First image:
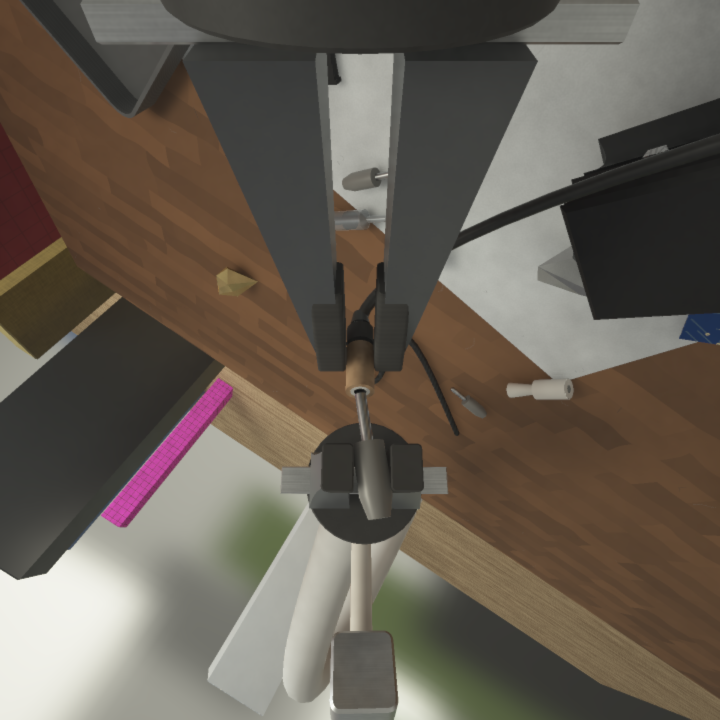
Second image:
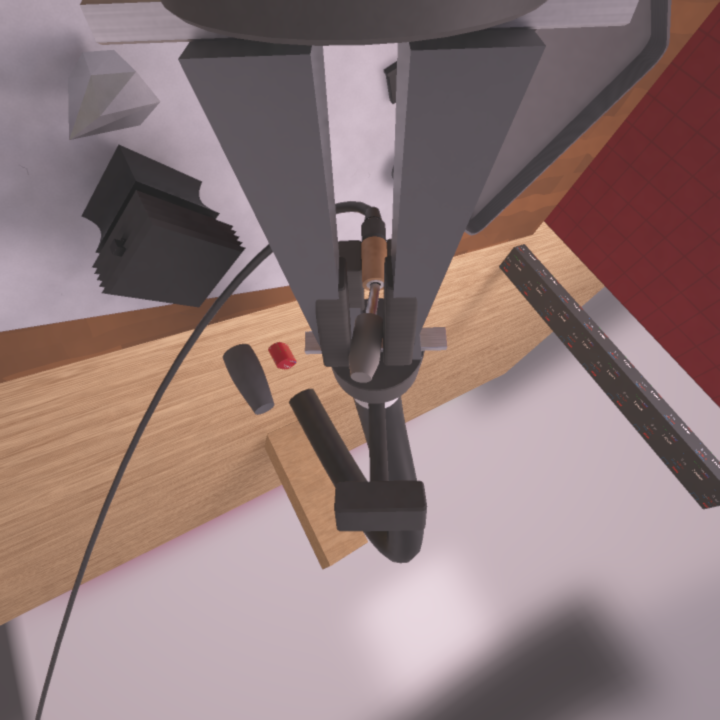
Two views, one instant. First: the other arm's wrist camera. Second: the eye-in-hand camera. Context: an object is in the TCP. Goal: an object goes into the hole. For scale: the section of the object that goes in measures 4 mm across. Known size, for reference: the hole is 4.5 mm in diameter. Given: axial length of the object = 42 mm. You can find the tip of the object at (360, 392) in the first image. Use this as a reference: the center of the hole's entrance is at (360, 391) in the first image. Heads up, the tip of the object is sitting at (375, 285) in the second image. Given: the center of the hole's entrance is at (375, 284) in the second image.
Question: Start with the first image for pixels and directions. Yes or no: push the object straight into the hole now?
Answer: No. Tilt the object's tail end 8 degrees left and 12 degrees to the near side, pivoting on its tip. Then guide it straight in.
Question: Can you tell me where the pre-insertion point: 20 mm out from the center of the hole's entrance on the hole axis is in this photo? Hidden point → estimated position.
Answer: (360, 444)
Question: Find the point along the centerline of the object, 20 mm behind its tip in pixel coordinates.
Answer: (368, 449)
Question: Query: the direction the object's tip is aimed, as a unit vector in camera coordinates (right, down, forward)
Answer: [-0.15, -0.91, 0.38]
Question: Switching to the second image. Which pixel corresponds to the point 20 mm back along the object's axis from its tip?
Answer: (369, 326)
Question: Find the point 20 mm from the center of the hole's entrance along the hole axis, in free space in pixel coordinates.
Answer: (376, 330)
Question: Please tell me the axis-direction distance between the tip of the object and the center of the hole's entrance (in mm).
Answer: 0 mm
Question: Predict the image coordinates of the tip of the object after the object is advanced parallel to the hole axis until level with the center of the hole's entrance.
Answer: (375, 284)
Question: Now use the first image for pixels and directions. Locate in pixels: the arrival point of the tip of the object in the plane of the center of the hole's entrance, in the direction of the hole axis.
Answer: (360, 391)
